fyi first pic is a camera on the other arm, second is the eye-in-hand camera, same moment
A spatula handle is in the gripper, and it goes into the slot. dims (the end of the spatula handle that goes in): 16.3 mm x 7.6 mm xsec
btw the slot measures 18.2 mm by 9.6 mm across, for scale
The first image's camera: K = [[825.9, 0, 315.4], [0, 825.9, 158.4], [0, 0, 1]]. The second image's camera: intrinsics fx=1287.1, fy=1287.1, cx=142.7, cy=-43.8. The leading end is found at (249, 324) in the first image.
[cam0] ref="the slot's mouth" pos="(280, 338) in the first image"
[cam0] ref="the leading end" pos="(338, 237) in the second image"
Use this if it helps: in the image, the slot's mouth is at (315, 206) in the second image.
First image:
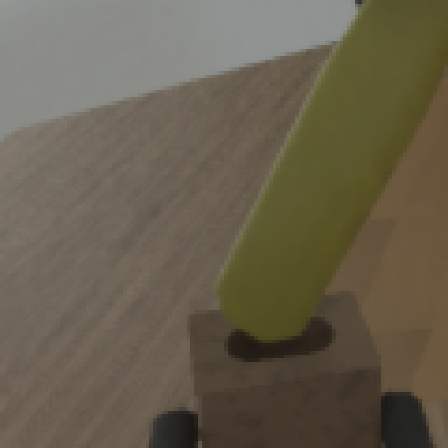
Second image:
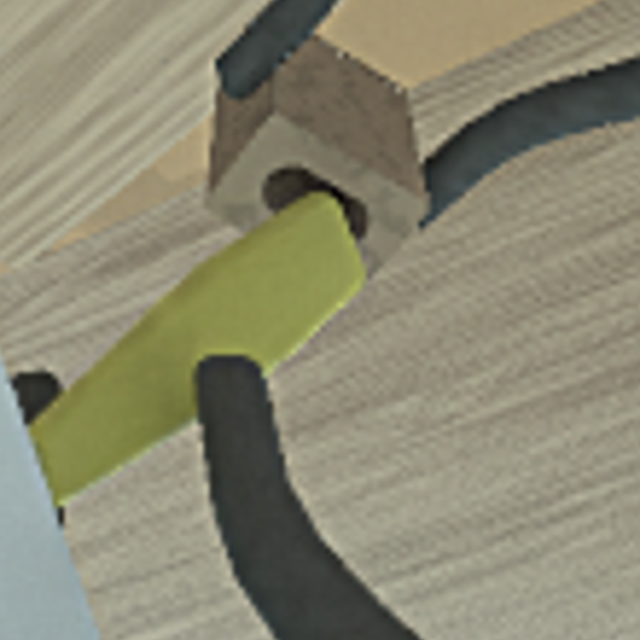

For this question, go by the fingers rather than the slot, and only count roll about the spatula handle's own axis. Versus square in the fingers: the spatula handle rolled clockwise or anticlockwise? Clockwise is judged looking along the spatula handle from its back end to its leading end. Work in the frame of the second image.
Anticlockwise

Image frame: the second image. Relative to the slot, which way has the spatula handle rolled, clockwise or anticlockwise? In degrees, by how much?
30 degrees clockwise

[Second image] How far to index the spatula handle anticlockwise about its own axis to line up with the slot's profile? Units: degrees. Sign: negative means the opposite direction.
30

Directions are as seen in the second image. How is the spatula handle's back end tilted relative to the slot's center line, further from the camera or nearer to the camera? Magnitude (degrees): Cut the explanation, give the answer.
20 degrees nearer

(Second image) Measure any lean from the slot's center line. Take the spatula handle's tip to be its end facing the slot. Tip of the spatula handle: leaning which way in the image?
Right

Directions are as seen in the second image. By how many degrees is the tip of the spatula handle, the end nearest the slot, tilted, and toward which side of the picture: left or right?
19° to the right

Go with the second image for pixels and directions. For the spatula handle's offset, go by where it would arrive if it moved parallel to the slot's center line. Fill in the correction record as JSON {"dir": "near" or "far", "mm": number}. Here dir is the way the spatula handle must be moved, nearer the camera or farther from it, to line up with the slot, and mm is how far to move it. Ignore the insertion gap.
{"dir": "near", "mm": 3.8}

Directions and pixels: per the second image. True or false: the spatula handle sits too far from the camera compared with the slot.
True
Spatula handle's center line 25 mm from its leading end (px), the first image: (315, 201)
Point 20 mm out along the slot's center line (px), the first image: (274, 234)
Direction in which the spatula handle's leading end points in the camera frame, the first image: [-0.43, 0.82, 0.37]
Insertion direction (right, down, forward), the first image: [0.03, 0.90, 0.44]
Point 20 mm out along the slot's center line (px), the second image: (318, 284)
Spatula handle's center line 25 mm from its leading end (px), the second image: (281, 282)
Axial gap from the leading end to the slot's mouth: 0.29 cm
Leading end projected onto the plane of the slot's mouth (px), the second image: (337, 227)
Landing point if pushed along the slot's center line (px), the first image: (250, 338)
